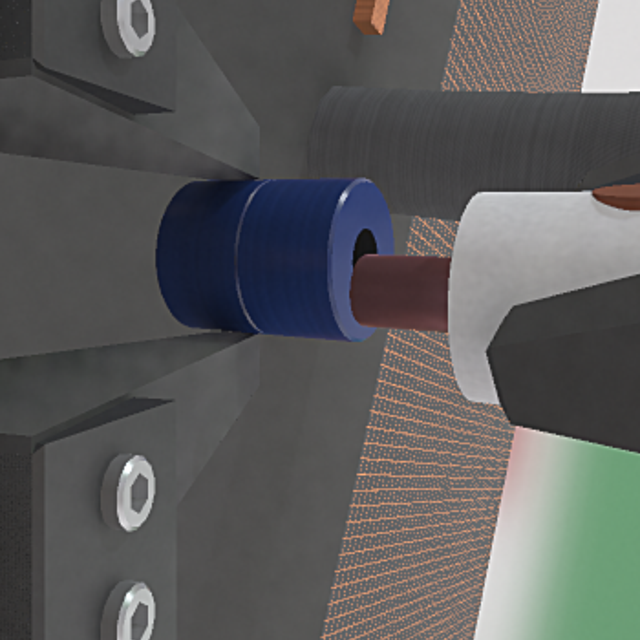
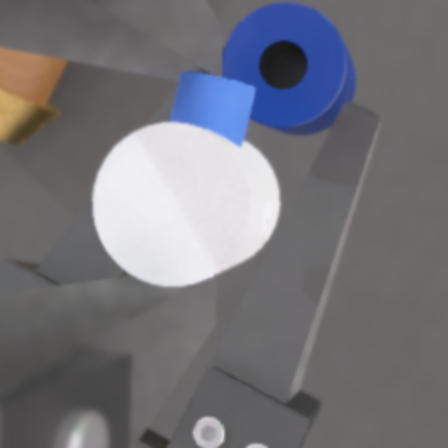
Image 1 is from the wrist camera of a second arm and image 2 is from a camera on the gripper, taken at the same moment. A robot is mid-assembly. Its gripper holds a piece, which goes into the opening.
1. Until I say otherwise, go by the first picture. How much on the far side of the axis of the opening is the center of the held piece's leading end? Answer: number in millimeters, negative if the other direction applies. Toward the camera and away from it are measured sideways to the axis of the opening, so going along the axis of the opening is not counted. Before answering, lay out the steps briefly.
Tip at [363, 290], opening at [365, 260]
Gap along the axis ≈ 9.0 mm
Pushed straight in, it lands at [278, 285]
Its miss has a component of 84.8 px toward the camera
Scale that way ≈ 3.97 px/mm
Offset = 84.8 / 3.97 = 21.4 mm
=> -21.4
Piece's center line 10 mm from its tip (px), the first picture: [470, 296]
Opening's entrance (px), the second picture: [283, 64]
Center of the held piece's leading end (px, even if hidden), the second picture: [228, 198]
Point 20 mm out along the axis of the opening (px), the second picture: [262, 45]
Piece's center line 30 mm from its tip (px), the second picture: [175, 203]
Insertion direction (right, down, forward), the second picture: [0.23, 0.01, 0.97]
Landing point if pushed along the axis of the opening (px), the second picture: [239, 197]

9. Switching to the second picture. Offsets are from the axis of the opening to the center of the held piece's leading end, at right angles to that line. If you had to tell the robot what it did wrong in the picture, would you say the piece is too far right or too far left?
I'd say it's too far left.

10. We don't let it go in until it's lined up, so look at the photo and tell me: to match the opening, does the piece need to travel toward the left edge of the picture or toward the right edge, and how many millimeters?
Toward the right edge, 6.8 mm
